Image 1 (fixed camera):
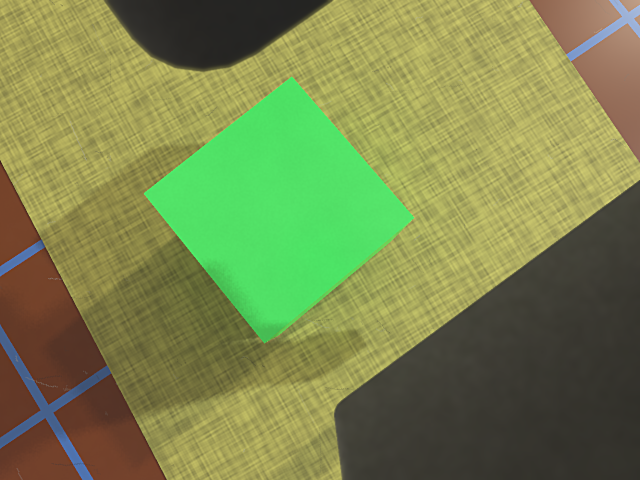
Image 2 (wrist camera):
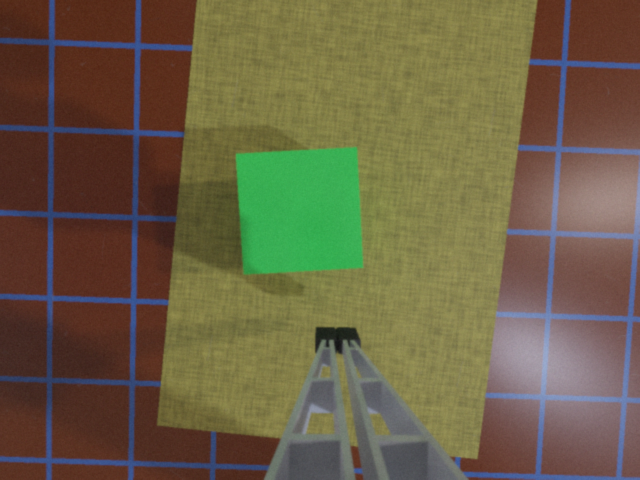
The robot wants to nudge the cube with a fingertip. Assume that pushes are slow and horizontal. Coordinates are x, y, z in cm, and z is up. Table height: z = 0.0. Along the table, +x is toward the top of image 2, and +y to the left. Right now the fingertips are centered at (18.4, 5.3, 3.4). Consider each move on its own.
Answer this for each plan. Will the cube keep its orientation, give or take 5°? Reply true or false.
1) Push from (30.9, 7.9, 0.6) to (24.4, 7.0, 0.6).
true
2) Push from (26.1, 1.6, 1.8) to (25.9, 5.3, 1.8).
false
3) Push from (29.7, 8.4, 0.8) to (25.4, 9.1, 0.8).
false
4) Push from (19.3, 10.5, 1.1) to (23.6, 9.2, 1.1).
false
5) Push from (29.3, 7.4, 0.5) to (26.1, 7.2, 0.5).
true
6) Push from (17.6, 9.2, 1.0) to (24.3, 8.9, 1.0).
false
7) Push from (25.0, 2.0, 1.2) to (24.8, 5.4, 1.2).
true
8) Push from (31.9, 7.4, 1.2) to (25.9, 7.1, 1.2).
true
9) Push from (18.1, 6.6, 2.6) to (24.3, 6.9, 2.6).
true
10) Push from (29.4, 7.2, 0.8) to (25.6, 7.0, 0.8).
true
